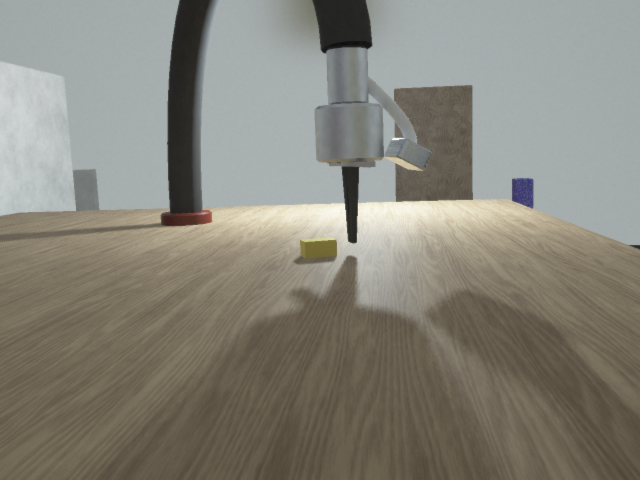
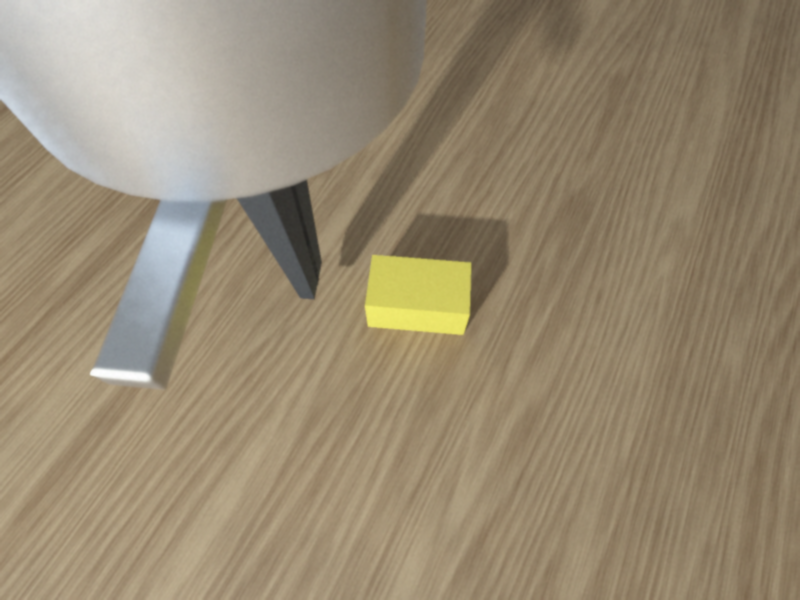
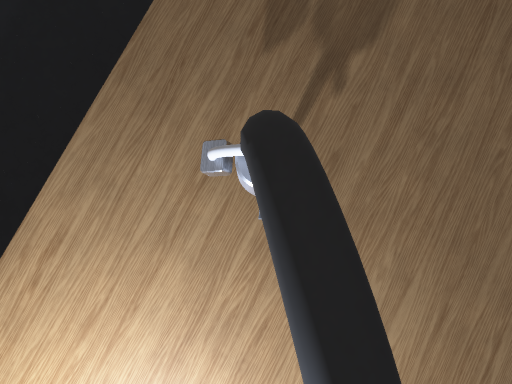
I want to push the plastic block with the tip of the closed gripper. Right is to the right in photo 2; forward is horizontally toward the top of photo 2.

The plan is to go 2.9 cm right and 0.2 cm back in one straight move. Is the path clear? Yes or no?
No
